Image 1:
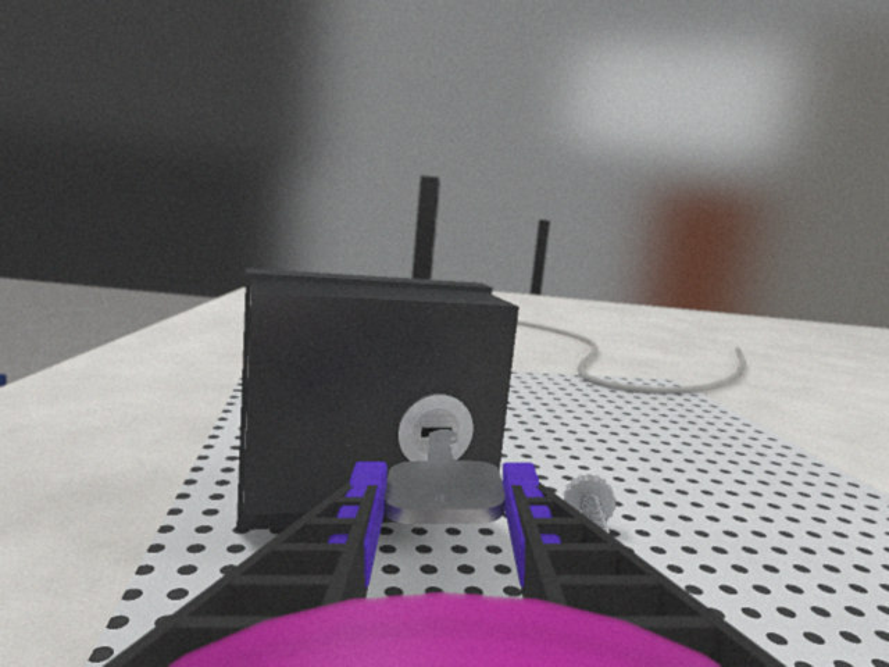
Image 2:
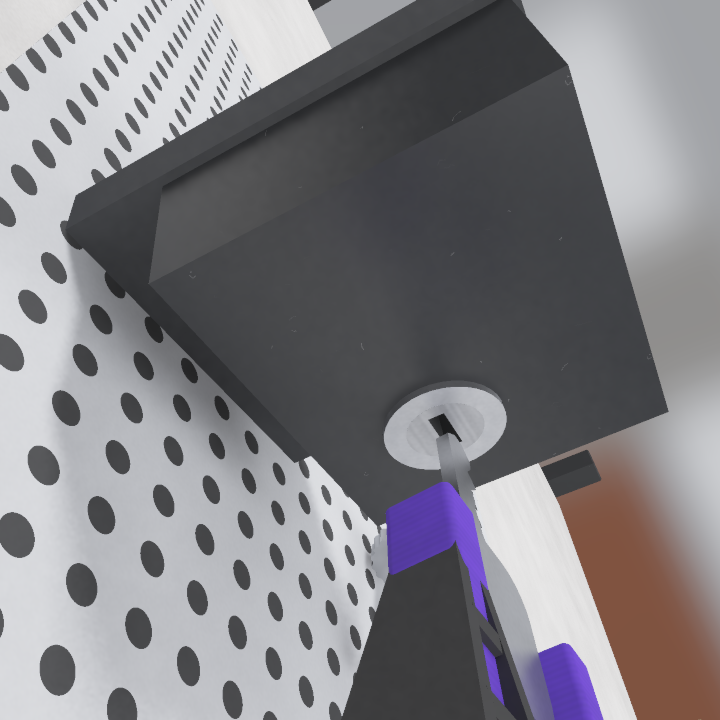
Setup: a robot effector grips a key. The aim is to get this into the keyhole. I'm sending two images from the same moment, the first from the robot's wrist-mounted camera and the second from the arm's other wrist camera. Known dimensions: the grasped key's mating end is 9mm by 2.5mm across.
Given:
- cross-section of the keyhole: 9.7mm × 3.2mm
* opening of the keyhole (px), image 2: (445, 430)
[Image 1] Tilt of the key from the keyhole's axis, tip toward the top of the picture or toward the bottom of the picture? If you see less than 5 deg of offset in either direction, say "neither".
neither
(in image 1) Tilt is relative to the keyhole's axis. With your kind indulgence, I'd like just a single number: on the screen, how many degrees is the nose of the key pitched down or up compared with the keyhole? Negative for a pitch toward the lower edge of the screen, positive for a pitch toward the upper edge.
-2°
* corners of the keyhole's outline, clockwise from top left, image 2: (427, 419), (443, 412), (462, 441), (447, 447)
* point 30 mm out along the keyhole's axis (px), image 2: (485, 573)
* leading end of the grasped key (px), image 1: (444, 433)
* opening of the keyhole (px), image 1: (436, 432)
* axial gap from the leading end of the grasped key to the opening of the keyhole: 1.7 mm
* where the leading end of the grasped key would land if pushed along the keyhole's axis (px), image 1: (442, 431)
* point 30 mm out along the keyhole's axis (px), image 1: (467, 472)
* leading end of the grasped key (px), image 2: (452, 443)
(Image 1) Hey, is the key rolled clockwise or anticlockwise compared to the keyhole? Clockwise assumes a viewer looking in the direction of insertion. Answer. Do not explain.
anticlockwise
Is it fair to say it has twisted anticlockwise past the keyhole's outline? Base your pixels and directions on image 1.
Yes
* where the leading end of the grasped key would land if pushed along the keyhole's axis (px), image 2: (450, 436)
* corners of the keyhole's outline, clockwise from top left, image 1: (421, 427), (452, 426), (451, 437), (420, 437)
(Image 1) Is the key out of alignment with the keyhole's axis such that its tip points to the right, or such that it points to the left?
right
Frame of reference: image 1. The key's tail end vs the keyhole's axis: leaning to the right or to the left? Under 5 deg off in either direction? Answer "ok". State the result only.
left
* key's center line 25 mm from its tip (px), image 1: (444, 465)
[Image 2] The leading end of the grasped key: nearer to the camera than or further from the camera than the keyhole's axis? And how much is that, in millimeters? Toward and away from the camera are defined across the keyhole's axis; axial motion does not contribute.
2.0 mm further
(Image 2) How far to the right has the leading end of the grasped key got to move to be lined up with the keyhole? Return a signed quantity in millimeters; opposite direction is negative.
-0.6
